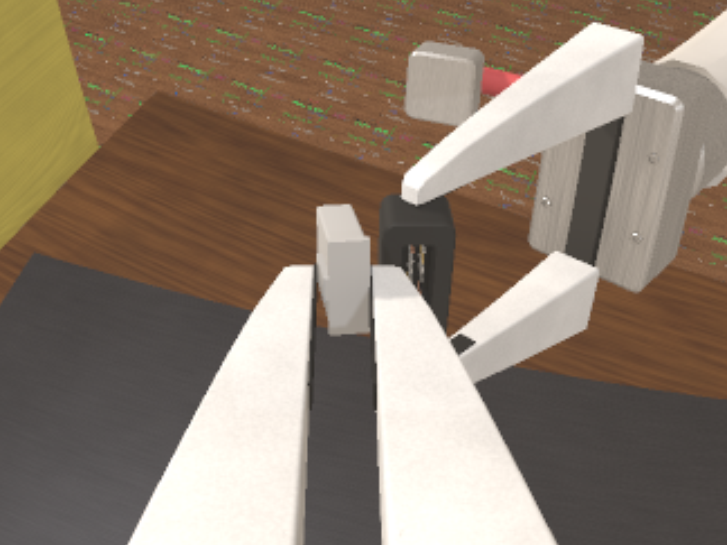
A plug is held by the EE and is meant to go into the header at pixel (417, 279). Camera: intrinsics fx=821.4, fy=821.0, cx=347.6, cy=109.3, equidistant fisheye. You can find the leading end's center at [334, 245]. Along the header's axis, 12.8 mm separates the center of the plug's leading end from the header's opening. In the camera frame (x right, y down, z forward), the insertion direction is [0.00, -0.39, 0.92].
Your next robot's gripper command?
Tilt the plug's rear end 9 degrees left and 8 degrees away from the camera, pivoting on its leading end. Shift the plug 20.4 mm right and 20.7 mm away from the camera. Then slide it straight in.
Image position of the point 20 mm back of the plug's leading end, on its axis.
[346, 280]
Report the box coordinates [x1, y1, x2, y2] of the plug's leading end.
[316, 203, 352, 284]
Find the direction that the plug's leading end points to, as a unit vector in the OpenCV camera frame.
[-0.15, -0.24, 0.96]
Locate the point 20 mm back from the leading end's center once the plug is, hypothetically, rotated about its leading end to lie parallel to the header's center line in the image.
[333, 293]
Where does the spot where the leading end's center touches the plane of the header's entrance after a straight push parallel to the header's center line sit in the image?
[335, 218]
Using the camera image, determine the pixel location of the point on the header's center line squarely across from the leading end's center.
[420, 307]
